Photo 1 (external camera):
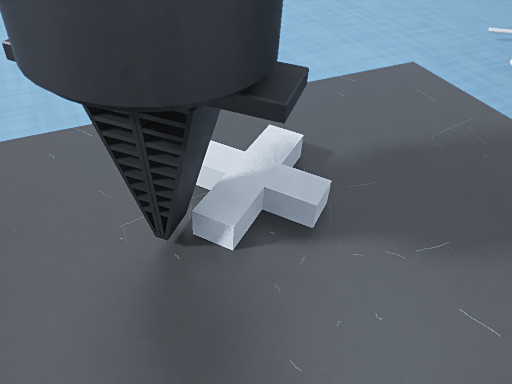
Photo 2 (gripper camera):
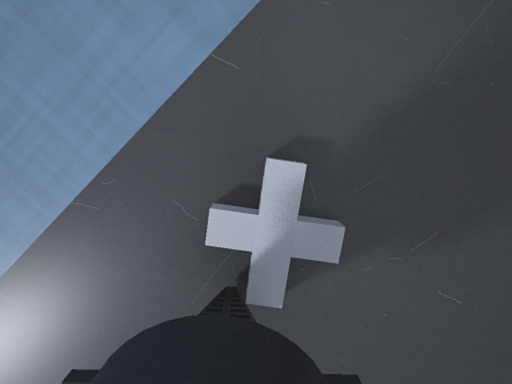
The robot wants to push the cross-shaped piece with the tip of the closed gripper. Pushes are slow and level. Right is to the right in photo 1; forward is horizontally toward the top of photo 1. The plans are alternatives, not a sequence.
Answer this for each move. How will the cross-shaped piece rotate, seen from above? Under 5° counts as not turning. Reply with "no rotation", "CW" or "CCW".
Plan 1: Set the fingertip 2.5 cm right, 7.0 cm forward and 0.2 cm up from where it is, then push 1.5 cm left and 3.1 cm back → CCW
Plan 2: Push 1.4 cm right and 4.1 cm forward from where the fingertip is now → CW
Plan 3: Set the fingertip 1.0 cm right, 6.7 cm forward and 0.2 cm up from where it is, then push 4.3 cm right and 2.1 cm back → CW
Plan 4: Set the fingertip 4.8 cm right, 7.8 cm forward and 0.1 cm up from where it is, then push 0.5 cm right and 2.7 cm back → CW
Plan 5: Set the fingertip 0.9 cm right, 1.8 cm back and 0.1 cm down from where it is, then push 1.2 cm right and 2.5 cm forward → no rotation
